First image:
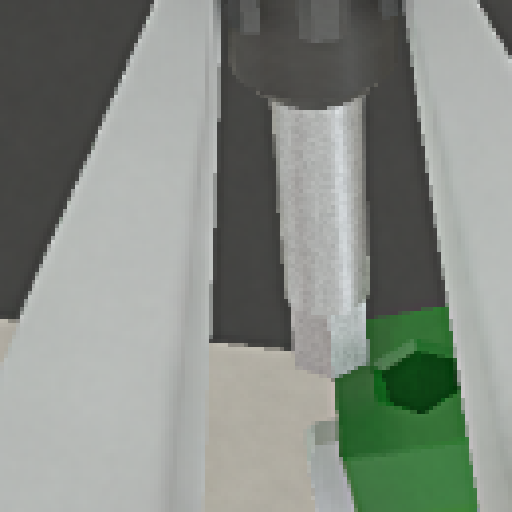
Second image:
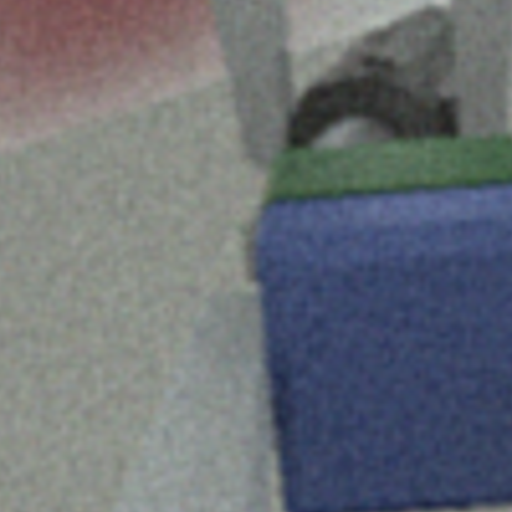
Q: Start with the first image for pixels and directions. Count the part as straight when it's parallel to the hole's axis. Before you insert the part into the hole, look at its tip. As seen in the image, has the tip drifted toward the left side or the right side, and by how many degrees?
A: The left side, 9 degrees

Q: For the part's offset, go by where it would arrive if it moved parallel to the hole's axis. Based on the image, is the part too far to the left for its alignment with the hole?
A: Yes

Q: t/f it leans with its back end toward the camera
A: false

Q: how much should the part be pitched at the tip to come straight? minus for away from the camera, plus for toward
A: -4°
